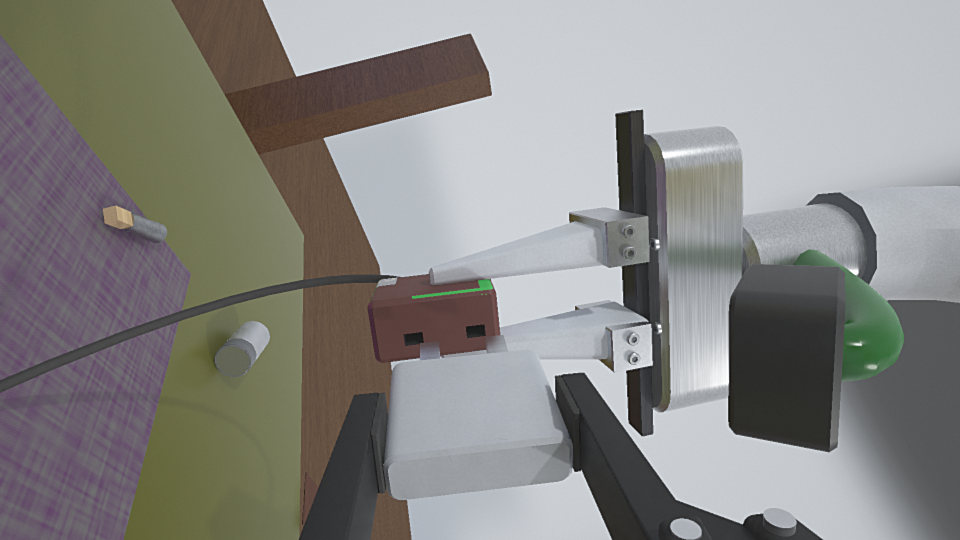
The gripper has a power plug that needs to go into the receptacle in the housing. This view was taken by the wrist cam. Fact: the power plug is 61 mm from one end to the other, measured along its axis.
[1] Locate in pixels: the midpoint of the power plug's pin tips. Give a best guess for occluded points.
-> (462, 343)
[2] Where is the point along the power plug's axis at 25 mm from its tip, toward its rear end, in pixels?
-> (468, 385)
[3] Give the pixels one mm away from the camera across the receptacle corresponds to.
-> 2.7
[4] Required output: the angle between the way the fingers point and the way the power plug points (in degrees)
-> 7.8
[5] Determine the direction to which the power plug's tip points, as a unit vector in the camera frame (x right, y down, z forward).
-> [-0.10, -0.37, 0.92]
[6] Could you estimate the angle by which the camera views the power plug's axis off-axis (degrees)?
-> 30.0
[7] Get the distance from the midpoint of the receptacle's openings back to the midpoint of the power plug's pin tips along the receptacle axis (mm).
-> 7.9
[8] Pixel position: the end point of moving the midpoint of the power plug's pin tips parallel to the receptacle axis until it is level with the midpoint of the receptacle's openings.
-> (461, 335)
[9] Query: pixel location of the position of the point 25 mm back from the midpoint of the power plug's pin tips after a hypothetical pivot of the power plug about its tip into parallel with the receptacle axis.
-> (466, 373)
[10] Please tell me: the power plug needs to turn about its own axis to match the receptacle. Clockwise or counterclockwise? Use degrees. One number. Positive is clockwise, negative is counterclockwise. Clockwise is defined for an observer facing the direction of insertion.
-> -2.0
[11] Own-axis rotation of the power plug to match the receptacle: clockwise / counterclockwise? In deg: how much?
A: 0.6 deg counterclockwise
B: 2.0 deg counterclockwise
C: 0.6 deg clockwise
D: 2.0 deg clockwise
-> B
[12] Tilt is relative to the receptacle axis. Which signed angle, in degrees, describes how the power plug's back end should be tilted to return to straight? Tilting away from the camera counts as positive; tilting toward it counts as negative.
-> -9.2°
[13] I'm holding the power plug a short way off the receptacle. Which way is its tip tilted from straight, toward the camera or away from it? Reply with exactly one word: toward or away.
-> toward
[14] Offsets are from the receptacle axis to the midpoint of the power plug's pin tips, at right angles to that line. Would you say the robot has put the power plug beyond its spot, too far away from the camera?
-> Yes
